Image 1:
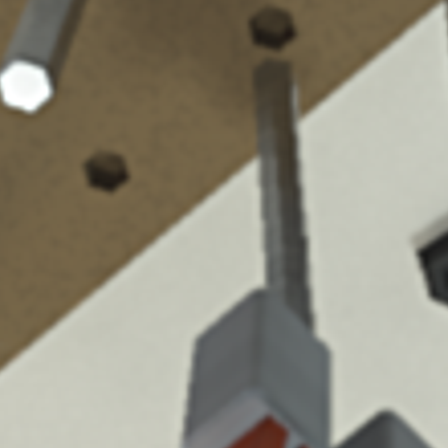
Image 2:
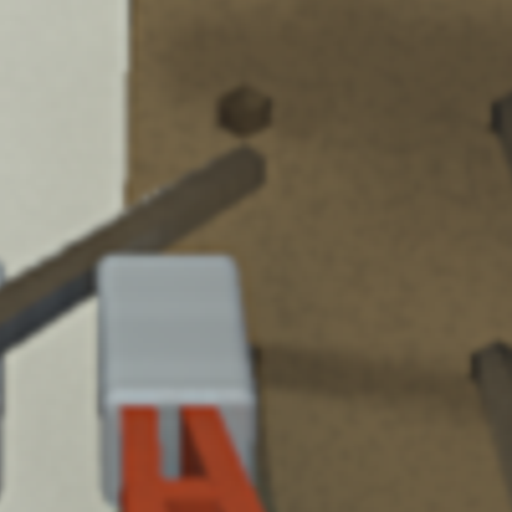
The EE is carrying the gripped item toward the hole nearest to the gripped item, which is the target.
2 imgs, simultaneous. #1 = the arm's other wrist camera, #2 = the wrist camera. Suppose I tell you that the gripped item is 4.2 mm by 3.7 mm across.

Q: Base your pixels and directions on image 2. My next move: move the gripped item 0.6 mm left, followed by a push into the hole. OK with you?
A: Not yet. That move goes the wrong way. Swing the gripped item's tail end 18° right and 16° away from the camera, pivoting on its tip. Move the gripped item 0.6 mm right. Then guide it straight in.
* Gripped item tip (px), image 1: (273, 71)
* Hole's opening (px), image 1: (272, 28)
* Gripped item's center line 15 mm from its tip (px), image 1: (282, 189)
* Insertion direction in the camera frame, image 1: [0.01, -0.44, 0.90]
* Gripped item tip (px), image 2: (244, 168)
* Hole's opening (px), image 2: (244, 112)
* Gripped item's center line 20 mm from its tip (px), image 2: (164, 218)
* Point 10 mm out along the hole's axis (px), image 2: (251, 161)
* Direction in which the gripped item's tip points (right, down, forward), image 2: [0.35, -0.15, 0.92]
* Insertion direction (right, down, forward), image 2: [0.01, -0.38, 0.92]
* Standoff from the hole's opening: 11.0 mm
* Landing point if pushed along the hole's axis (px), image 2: (237, 114)
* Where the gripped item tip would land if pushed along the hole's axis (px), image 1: (278, 31)
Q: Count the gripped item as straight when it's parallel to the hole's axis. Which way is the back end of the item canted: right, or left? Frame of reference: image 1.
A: It's canted right.
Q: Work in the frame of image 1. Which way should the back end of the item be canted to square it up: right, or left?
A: It should be canted left.
